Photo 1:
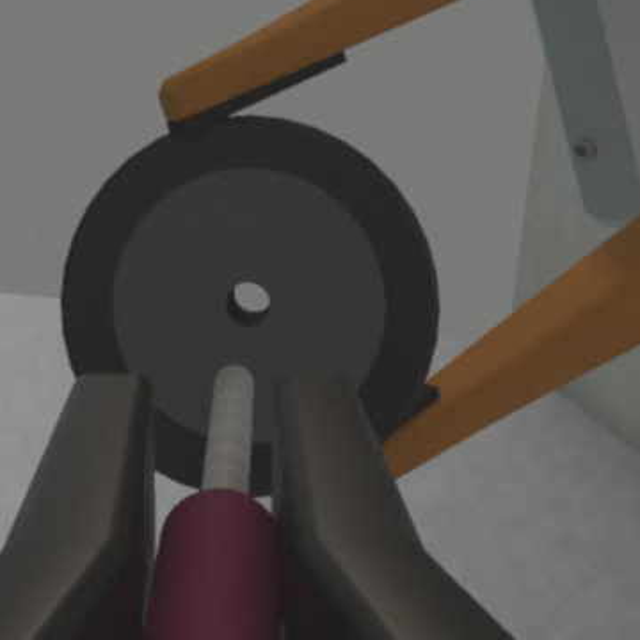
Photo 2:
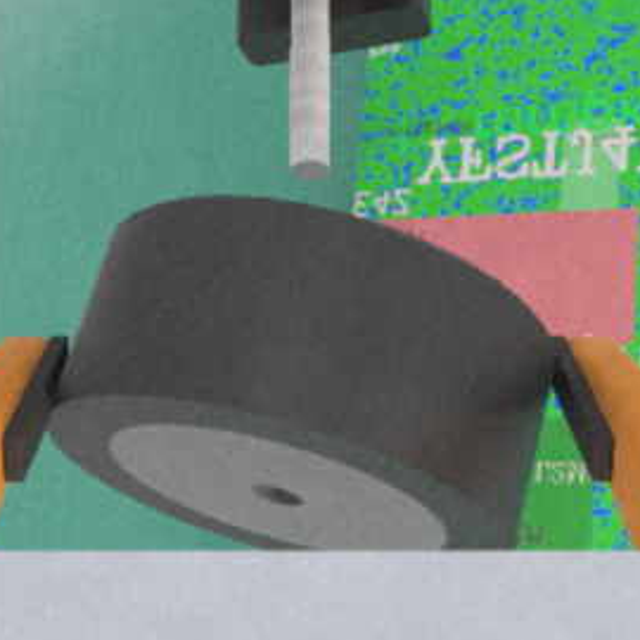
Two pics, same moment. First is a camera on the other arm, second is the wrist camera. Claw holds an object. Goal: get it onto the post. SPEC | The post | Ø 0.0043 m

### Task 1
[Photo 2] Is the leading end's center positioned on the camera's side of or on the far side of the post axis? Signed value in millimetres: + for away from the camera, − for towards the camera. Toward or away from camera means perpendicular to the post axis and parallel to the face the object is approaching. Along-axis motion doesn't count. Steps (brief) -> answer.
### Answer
Photo 2: leading end at (331, 306), post at (310, 170)
Photo 1: leading end at (247, 304), post at (234, 383)
Let g be the gap along the axis, d the offset away from photo 2's camera, and s the offset to the right in photo 2
s ≈ 2.2 mm
In photo 2 it looks 13.8 mm out along the axis: 0.86 g + 0.51 d = 13.8
In photo 1 it looks 0.8 mm across the axis (right is positive): -0.94 d - 0.35 s = 0.8
Solving: g = 17.0 mm, d = -1.7 mm
Answer: -1.7
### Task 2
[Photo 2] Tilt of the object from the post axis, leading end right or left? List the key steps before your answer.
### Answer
Leading end at (331, 306)
20 mm back along its center line: (278, 489)
If it were straight, that would be at (332, 493)
The difference has a component of 54.8 px left
At about 10.31 px/mm, that's 54.8 / 10.31 = 5.3 mm
Its rear end leans asin(5.3 / 20) = 15° that way, so its leading end points right
Answer: Right
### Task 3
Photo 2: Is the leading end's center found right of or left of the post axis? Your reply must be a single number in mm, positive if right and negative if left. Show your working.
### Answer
Leading end at (331, 306), post at (310, 170)
Gap along the axis ≈ 17.2 mm
Pushed straight on, it lands at (330, 162)
Its miss has a component of 20.6 px right
Scale that way ≈ 9.35 px/mm
Offset = 20.6 / 9.35 = 2.2 mm
Answer: 2.2
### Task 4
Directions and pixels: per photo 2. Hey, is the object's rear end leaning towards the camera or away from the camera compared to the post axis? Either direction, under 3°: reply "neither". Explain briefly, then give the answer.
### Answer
If it were straight, the object would be seen about 64° from end-on
It's seen about 68° from end-on
Its rear end leans 68 - 64 = 4° away from the camera, so its leading end points towards the camera
Answer: Away
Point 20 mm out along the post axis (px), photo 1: (239, 316)
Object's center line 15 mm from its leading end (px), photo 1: (252, 295)
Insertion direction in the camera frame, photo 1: [-0.05, 0.20, -0.98]
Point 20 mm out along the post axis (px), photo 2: (310, 339)
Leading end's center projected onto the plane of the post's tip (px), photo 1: (243, 361)
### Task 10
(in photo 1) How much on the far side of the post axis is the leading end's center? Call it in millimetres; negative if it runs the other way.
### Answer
-2.7
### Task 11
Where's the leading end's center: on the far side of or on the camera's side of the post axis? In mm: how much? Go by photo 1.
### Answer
2.7 mm to the camera's side
